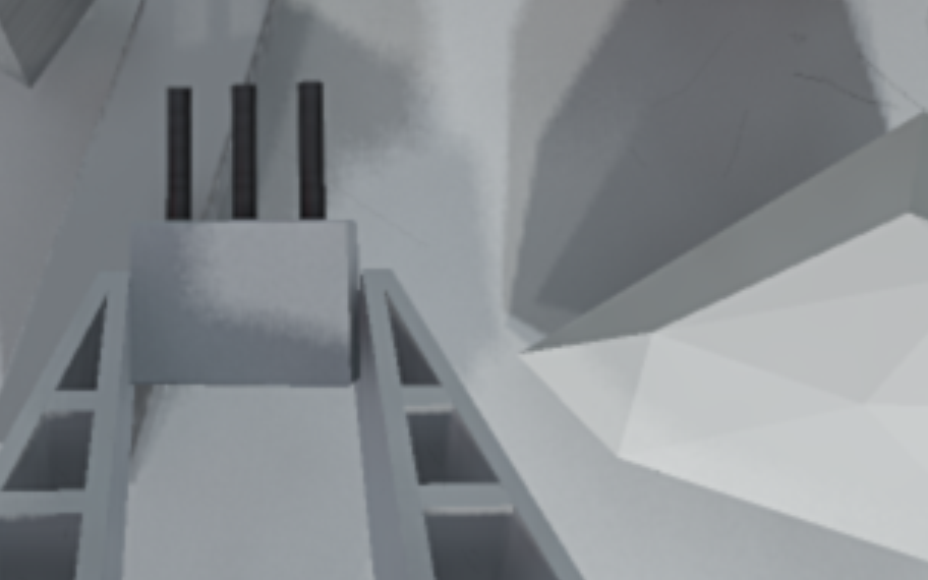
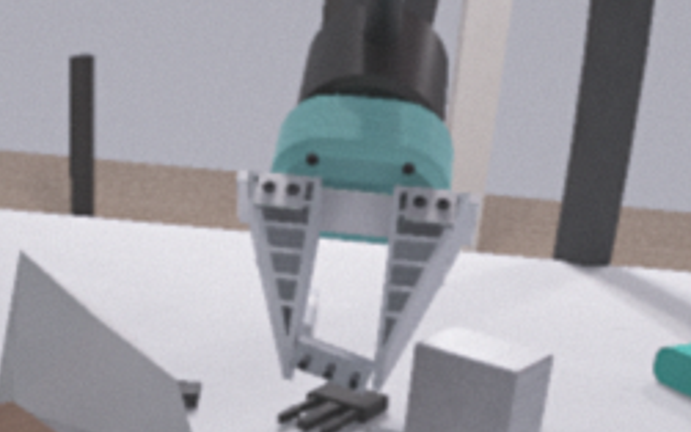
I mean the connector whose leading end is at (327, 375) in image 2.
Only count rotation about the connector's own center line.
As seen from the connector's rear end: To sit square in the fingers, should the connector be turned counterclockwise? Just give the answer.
No
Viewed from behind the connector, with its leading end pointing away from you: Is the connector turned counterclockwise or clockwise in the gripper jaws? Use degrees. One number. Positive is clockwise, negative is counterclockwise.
-14
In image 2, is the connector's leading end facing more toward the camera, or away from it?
Toward
